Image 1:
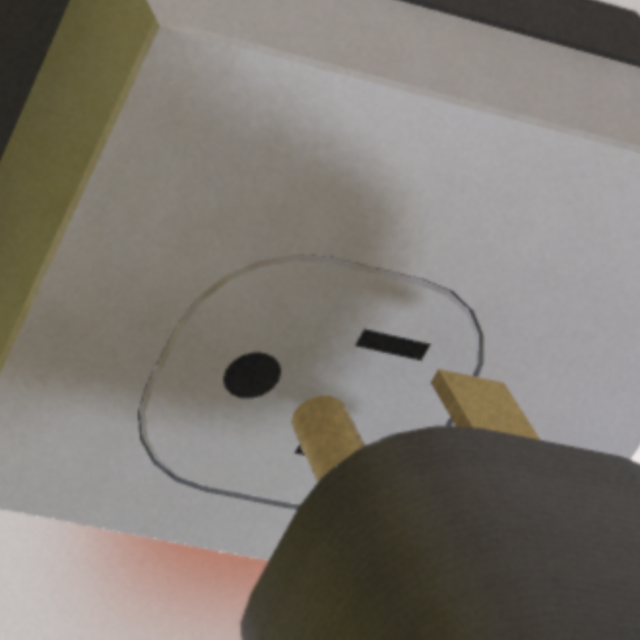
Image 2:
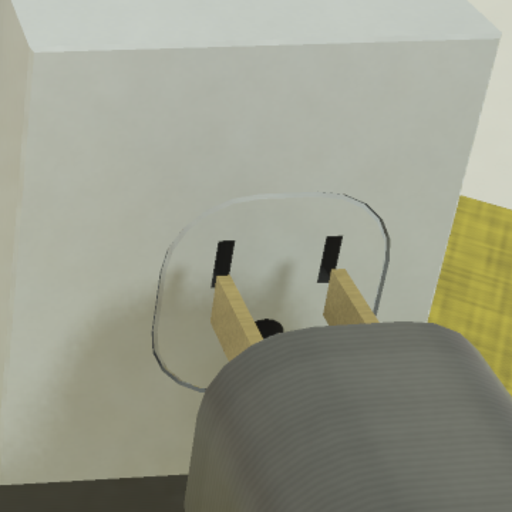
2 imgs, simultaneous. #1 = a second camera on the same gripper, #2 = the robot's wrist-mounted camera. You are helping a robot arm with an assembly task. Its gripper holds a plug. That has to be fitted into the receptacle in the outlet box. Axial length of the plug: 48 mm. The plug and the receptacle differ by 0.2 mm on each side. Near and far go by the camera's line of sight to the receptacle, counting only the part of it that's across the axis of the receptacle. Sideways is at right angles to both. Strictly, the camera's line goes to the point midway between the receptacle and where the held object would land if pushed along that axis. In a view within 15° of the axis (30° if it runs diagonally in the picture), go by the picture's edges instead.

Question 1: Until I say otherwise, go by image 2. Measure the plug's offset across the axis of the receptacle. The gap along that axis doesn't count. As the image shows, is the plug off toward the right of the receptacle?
No
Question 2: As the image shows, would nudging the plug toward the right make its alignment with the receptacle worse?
No
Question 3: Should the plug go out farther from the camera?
Yes
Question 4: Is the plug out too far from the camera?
No
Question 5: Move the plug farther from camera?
Yes
